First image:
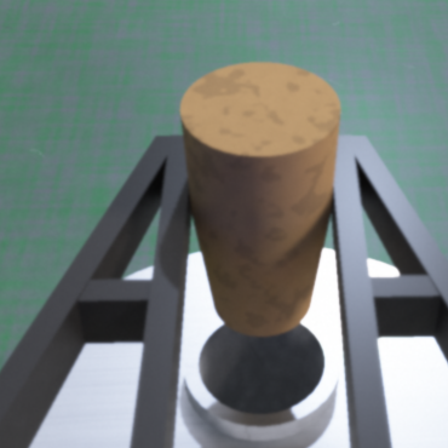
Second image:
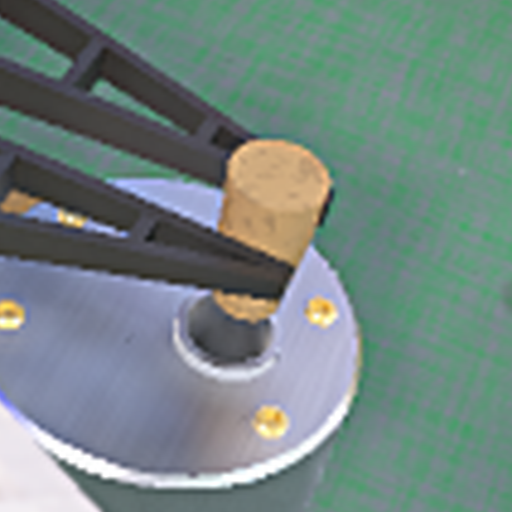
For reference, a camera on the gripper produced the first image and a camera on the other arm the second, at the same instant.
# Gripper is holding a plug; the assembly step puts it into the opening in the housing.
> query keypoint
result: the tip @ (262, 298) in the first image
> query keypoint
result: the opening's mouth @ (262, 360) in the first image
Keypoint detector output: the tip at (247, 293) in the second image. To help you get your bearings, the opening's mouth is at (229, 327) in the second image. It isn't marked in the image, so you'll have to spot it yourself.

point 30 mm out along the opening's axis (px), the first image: (261, 174)
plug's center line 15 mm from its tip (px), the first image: (261, 203)
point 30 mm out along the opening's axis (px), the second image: (261, 206)
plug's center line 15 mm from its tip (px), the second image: (264, 232)
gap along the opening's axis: 9.7 mm
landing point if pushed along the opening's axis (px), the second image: (236, 330)
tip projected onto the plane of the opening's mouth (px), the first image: (262, 351)
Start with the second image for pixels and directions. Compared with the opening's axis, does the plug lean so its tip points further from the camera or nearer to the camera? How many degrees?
0.2° nearer
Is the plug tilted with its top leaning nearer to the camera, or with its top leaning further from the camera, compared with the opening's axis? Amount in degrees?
0.2° further
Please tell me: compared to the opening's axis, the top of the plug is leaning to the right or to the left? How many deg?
0.1° right
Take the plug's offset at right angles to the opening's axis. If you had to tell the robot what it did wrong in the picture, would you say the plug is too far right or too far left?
I'd say it's too far right.
